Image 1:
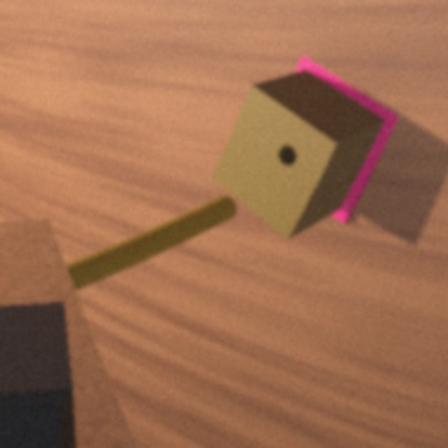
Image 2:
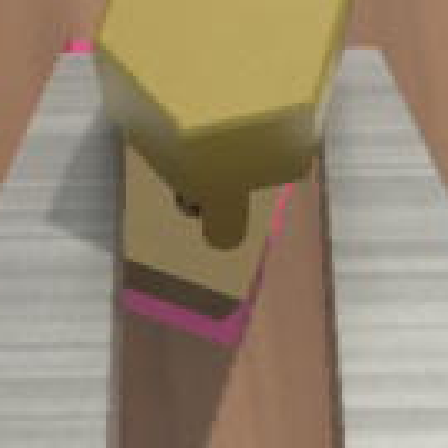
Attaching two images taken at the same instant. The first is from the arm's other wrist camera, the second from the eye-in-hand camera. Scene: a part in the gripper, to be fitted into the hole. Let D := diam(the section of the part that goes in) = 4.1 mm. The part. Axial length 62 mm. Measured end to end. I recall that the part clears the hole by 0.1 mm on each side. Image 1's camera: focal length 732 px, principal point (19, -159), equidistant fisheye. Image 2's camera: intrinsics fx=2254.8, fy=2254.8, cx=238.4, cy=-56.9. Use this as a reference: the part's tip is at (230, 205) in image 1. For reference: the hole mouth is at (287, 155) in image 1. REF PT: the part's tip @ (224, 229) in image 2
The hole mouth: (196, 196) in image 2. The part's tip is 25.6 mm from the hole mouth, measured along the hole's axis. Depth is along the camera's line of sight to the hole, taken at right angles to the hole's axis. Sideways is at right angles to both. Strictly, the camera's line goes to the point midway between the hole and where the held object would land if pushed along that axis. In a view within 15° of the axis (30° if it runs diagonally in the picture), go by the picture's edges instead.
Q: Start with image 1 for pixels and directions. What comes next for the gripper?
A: Swing the part's tail end 3 degrees toward the top of the picture and 8 degrees nearer to the camera, pivoting on its tip. Move the part 4.2 mm toward the top of the picture and 5.6 mm further from the camera. Then guide it straight in.
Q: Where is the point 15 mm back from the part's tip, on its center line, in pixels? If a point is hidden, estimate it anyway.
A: (158, 240)
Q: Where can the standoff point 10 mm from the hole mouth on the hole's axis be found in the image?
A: (255, 168)
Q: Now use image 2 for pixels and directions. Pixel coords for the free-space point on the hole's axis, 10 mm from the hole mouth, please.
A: (207, 180)
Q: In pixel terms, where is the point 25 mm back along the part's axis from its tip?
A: (224, 159)
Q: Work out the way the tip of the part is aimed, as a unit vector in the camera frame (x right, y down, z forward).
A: [0.00, 0.34, 0.94]
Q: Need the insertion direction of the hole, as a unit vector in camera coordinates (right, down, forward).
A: [-0.13, 0.27, 0.96]
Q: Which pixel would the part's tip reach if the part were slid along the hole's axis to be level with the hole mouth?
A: (193, 266)
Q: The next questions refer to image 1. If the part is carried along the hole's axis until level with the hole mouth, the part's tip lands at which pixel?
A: (317, 165)
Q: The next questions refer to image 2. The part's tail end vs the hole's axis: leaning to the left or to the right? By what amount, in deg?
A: 7 degrees left
